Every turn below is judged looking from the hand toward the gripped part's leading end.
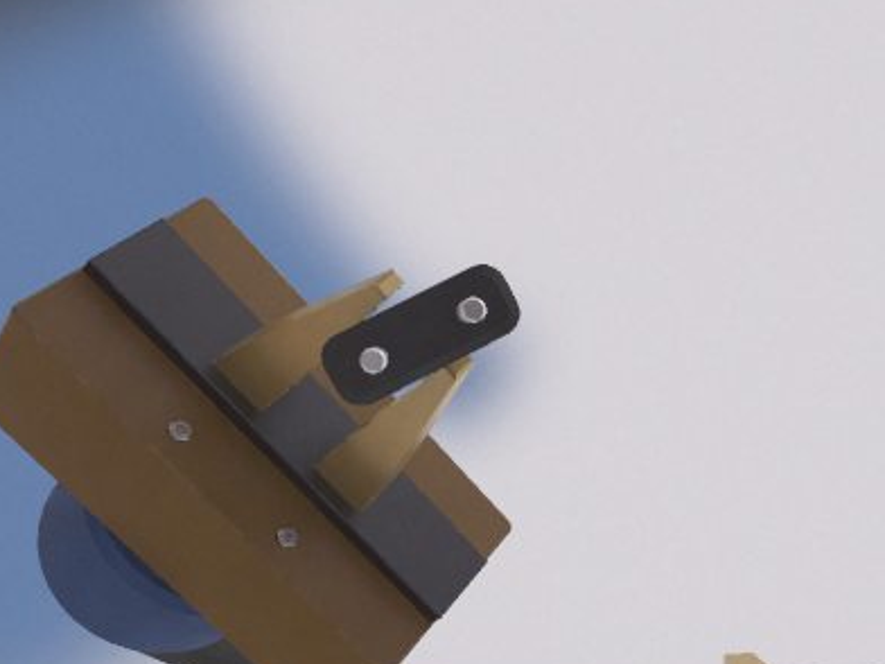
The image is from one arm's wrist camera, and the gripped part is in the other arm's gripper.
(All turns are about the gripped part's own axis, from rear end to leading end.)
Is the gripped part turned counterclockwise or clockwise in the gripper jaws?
counterclockwise
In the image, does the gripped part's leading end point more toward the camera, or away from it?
toward
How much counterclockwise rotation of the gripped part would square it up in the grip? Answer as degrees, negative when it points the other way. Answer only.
-13
